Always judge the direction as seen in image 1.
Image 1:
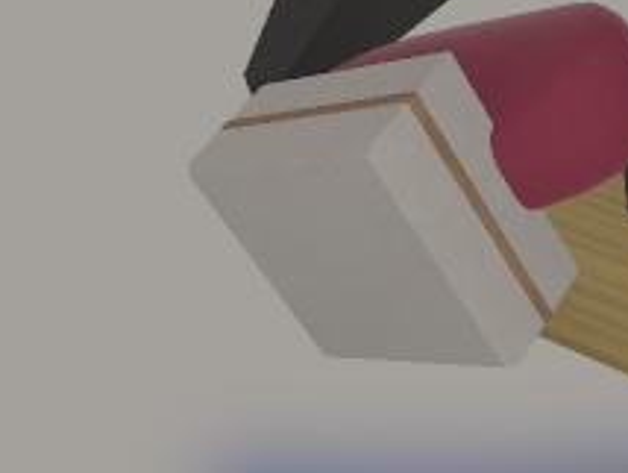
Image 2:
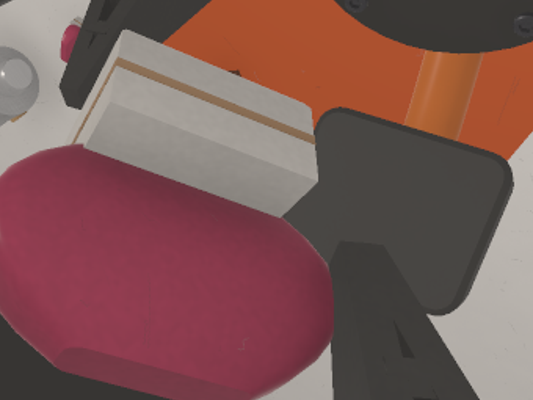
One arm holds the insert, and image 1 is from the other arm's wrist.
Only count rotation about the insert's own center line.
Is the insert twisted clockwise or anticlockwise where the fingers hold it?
anticlockwise
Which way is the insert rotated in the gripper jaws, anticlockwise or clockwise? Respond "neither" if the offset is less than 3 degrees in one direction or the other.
anticlockwise
